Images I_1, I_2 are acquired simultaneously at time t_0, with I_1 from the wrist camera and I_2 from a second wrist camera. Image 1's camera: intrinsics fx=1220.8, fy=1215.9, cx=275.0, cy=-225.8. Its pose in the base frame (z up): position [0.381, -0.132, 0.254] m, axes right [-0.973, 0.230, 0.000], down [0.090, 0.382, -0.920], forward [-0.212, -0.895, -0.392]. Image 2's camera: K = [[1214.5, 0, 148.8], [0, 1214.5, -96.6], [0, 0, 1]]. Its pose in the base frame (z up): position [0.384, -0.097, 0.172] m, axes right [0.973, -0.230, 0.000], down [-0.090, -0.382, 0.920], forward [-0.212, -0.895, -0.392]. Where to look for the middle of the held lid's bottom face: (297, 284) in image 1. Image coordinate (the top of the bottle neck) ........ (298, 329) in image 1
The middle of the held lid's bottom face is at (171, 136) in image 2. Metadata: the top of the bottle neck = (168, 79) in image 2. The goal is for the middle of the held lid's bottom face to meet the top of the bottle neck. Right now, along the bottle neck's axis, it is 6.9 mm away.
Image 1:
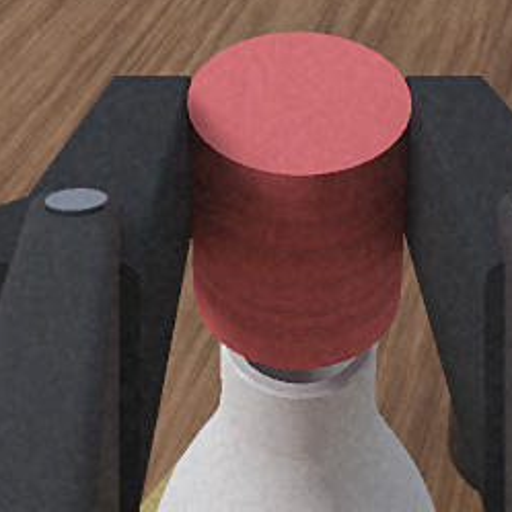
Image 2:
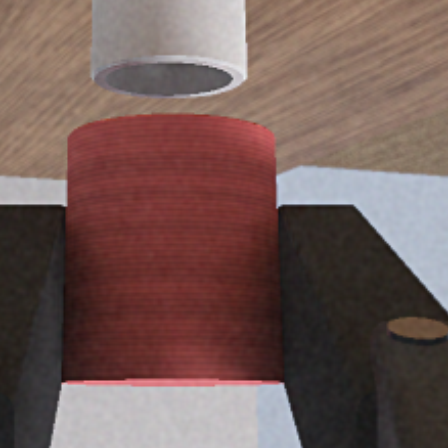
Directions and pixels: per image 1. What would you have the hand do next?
It's lined up and straight, so slide it straight on.
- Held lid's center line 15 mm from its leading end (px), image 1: (298, 185)
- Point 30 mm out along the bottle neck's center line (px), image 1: (300, 129)
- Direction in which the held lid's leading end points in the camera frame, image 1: [0.00, 0.92, 0.39]
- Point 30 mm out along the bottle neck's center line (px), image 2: (170, 342)
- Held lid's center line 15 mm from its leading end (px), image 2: (172, 267)
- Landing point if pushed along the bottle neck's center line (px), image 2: (170, 80)
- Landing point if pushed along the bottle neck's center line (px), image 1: (296, 327)
